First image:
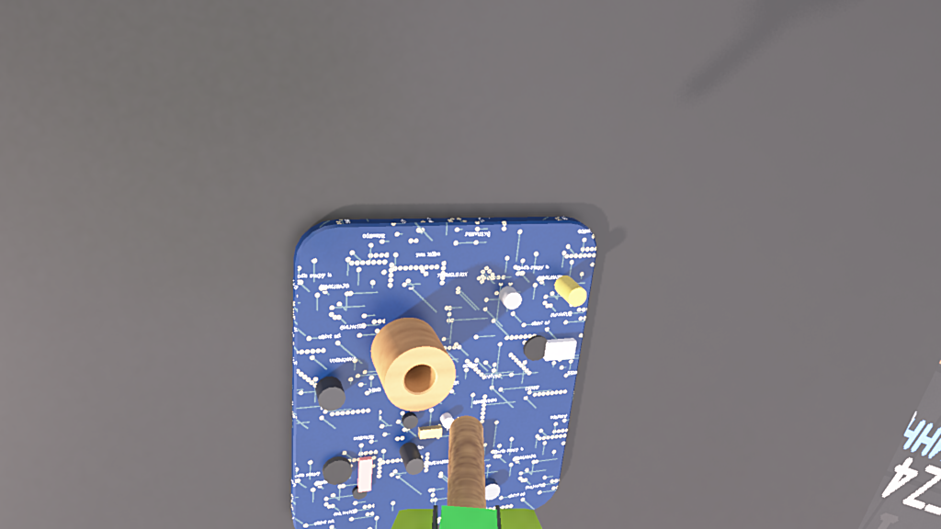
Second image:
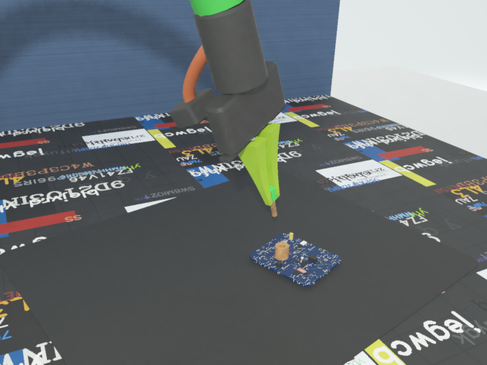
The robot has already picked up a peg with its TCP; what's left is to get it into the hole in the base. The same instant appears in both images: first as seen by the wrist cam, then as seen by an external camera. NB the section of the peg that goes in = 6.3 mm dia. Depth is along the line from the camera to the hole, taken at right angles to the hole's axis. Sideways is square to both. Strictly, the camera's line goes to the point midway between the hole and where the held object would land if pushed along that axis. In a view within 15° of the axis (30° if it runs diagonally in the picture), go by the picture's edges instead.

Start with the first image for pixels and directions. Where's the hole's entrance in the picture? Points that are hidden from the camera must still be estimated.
[420, 379]
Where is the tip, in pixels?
[466, 429]
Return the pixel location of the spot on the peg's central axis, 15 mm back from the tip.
[466, 482]
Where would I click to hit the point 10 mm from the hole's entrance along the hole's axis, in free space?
[431, 401]
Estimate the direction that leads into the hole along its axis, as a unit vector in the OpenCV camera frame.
[-0.31, -0.37, 0.87]
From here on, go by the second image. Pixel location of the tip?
[274, 214]
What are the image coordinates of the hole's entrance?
[282, 245]
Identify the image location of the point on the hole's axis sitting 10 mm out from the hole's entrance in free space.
[282, 238]
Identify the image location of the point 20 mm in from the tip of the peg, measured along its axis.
[272, 202]
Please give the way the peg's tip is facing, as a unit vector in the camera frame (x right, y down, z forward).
[0.15, 0.76, 0.63]
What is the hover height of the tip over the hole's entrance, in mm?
40
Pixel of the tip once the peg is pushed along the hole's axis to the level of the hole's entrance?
[272, 243]
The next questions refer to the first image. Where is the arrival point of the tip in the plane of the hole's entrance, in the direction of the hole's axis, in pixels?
[413, 333]
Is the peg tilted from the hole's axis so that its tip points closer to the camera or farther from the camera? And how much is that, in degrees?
7° farther
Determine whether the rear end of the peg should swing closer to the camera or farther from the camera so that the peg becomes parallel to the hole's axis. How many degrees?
7° farther
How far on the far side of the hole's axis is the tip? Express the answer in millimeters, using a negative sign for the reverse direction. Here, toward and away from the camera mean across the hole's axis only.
-12
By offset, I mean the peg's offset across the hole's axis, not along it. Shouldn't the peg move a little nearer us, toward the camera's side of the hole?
No
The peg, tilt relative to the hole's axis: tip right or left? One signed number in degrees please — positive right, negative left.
16
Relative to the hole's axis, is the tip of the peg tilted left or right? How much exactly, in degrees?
16° right
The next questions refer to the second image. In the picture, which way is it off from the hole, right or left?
left
